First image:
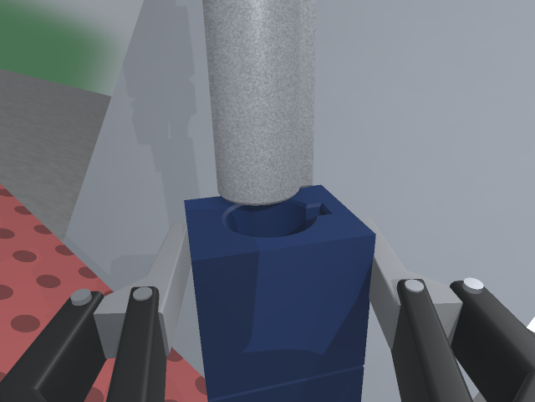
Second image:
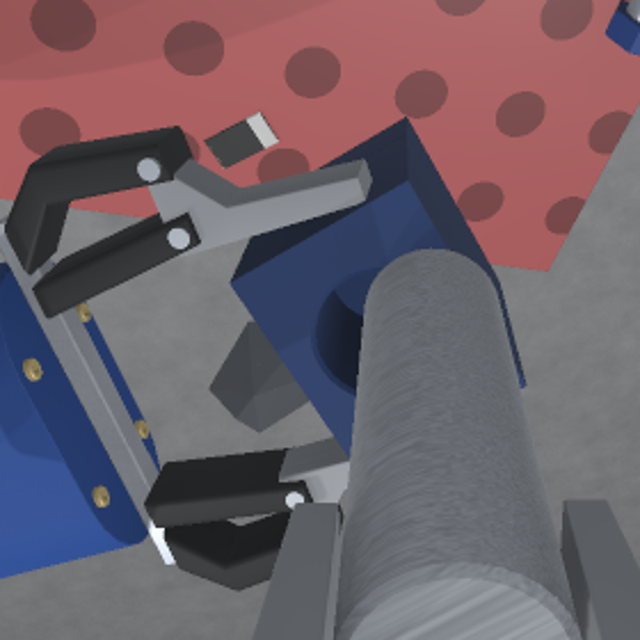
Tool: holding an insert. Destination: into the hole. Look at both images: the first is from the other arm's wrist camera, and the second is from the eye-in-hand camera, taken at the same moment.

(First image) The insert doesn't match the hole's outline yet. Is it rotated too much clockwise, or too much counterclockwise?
It's rotated too much counterclockwise.
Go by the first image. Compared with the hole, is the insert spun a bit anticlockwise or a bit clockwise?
anticlockwise
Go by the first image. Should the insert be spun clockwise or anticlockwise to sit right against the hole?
clockwise
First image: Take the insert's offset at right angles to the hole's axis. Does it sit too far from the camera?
Yes.
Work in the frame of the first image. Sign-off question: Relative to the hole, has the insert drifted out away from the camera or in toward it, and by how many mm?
Out away from the camera, 12 mm
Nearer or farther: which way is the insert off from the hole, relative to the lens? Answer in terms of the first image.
Farther
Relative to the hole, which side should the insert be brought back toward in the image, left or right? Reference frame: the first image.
Right
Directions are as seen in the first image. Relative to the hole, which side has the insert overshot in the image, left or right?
Left
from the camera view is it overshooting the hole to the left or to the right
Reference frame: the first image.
to the left
